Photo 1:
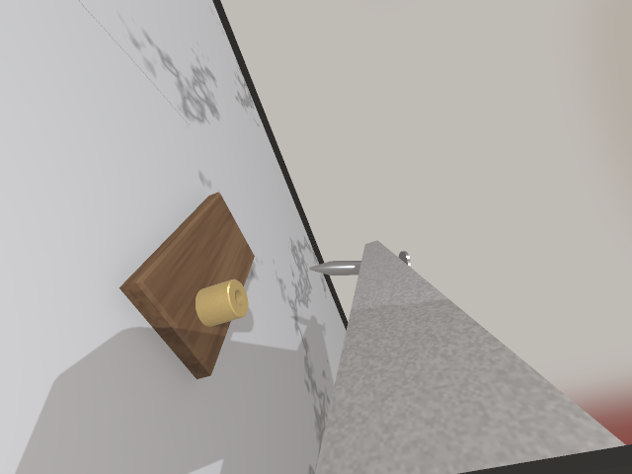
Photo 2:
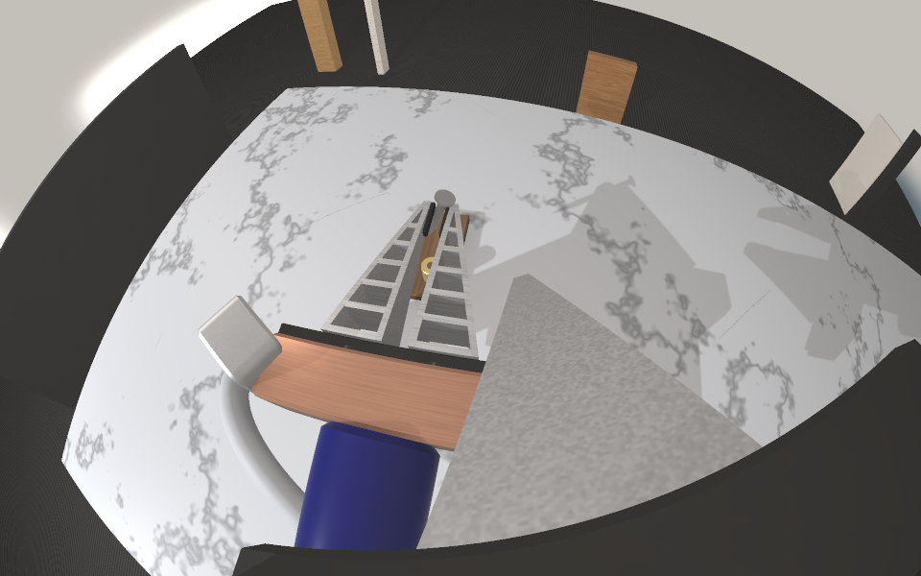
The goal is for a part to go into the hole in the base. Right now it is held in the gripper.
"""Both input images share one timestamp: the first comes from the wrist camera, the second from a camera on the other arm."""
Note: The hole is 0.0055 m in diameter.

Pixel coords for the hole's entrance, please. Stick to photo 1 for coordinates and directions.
[239, 297]

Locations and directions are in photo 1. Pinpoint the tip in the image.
[309, 268]

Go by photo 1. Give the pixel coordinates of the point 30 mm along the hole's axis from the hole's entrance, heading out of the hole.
[323, 272]

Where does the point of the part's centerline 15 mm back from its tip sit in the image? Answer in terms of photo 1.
[354, 267]

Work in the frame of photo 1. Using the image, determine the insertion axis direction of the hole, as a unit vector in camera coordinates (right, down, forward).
[-0.94, 0.30, 0.17]

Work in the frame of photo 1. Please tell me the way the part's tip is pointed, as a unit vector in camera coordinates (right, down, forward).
[-1.00, 0.01, -0.03]

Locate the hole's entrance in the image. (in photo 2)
[431, 265]

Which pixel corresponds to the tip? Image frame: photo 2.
[429, 234]

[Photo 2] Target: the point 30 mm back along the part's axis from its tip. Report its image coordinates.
[443, 200]

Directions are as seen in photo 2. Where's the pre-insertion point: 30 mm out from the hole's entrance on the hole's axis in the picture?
[425, 235]

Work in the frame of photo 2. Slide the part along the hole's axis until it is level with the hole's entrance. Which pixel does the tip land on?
[433, 259]

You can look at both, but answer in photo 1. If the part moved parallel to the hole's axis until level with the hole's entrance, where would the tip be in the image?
[242, 289]

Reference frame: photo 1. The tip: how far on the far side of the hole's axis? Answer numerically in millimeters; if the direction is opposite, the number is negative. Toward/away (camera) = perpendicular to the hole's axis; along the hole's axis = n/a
4.0

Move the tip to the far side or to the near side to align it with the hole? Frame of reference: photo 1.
near side

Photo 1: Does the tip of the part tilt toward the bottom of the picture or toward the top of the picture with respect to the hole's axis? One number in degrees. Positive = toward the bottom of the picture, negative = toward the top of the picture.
-16

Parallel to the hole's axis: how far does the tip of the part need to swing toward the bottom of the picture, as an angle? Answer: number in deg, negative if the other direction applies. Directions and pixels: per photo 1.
16

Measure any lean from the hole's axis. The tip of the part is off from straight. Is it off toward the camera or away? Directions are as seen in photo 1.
toward
